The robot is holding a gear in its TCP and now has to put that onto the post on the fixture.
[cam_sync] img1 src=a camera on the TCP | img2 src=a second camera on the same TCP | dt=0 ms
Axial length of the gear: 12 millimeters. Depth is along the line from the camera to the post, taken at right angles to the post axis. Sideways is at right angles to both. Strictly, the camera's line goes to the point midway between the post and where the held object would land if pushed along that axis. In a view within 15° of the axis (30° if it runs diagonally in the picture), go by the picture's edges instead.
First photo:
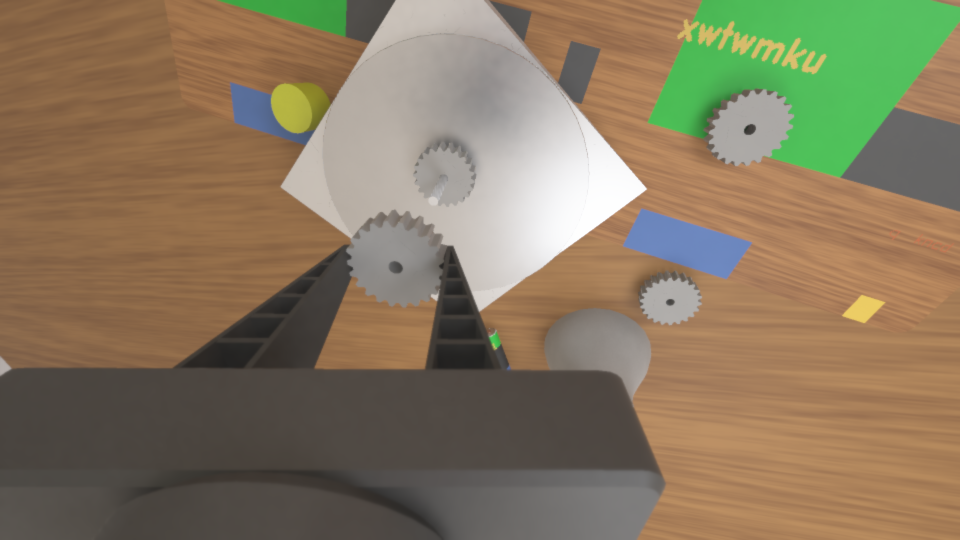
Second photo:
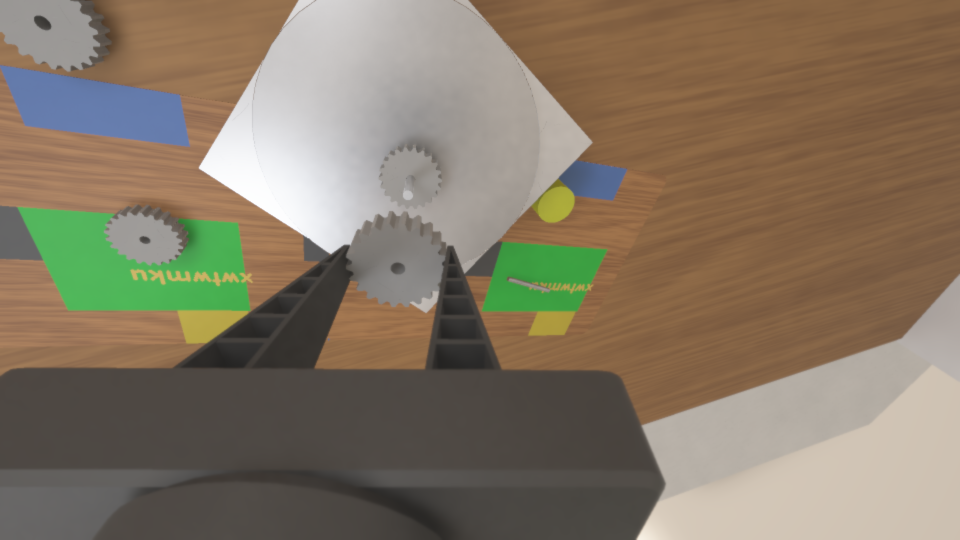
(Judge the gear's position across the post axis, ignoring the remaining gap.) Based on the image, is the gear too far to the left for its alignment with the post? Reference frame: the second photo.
No
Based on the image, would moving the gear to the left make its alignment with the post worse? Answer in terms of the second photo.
No
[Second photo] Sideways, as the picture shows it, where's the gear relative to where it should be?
Too far right
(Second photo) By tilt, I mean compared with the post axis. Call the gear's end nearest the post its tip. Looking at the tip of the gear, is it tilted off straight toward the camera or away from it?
Toward
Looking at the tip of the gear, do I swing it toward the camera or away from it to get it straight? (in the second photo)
Away
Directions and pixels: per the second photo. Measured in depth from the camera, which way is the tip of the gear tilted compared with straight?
Toward the camera
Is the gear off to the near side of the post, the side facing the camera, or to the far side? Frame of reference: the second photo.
far
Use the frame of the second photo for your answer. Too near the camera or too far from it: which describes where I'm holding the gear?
Too far from it.
